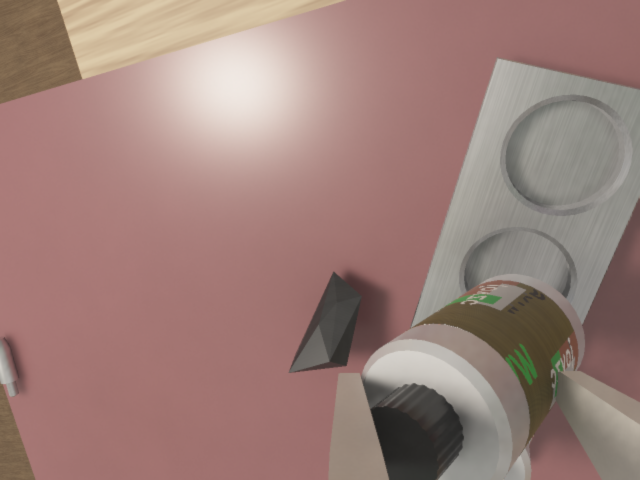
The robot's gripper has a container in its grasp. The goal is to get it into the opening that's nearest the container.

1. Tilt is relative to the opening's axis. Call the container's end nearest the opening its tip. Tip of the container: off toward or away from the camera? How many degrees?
Away, 4°
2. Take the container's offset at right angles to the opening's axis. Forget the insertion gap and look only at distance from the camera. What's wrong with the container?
Too far from the camera.
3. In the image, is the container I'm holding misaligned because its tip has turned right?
Yes
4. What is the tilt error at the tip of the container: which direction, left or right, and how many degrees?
Right, 20°
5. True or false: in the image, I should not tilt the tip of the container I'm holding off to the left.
False
